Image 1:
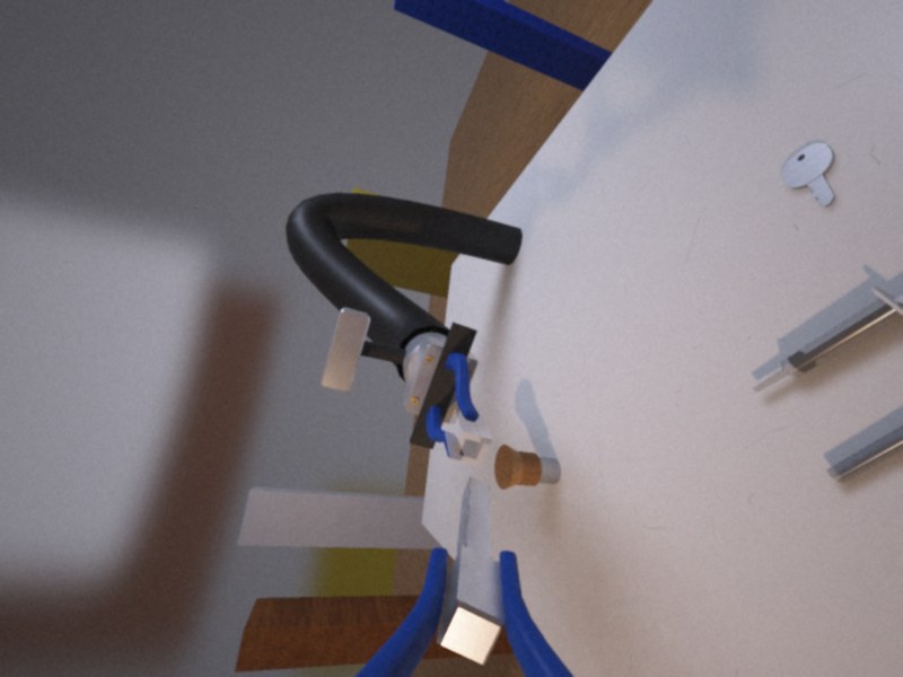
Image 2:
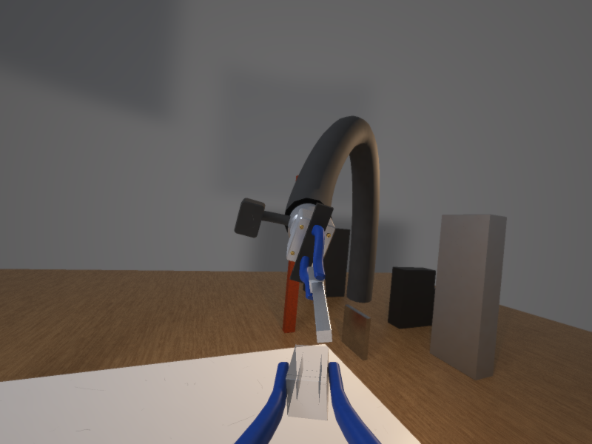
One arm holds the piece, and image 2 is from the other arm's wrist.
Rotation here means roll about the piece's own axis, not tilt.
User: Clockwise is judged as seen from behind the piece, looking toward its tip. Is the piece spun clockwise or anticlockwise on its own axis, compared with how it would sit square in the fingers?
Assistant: clockwise
